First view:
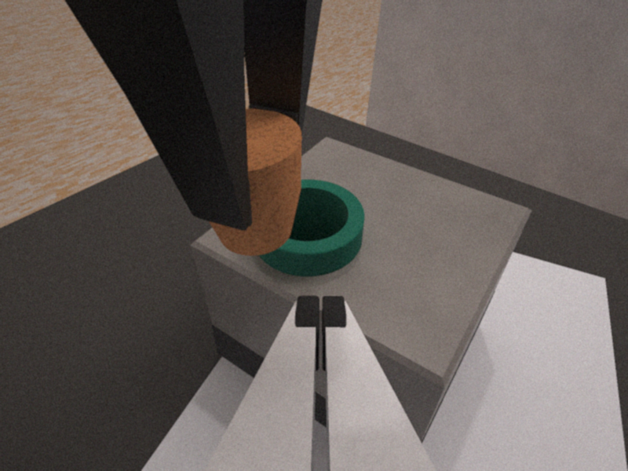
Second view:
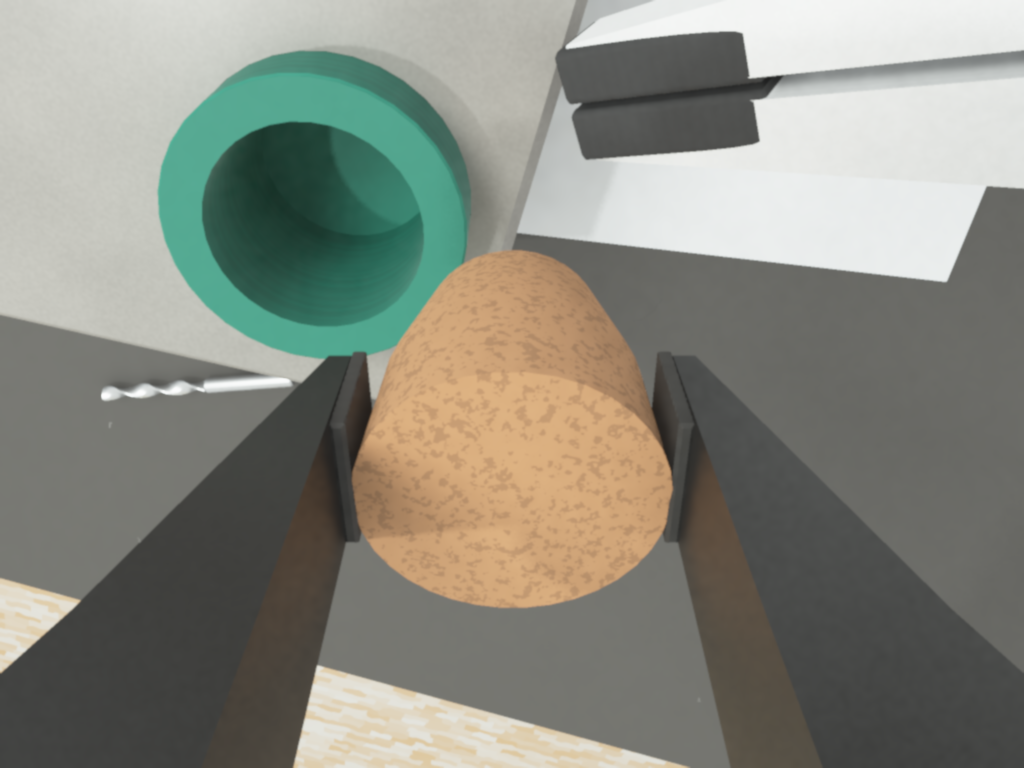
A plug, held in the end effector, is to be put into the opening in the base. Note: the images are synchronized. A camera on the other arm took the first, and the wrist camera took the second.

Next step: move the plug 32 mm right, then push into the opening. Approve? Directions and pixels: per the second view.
Not yet. That move goes the wrong way. Shift the plug 32 mm left. Then push it straight in.
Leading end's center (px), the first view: (255, 229)
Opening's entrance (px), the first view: (307, 212)
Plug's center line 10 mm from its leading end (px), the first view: (252, 207)
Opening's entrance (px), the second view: (313, 231)
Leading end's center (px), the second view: (513, 328)
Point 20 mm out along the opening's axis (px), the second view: (284, 292)
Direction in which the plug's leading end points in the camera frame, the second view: [0.01, -0.58, 0.81]
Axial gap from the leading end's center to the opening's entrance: 15 mm
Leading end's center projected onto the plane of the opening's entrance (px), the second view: (513, 280)
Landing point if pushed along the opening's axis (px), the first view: (259, 259)

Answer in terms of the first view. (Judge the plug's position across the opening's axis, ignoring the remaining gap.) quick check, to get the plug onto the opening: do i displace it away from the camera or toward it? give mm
away from the camera, 25 mm
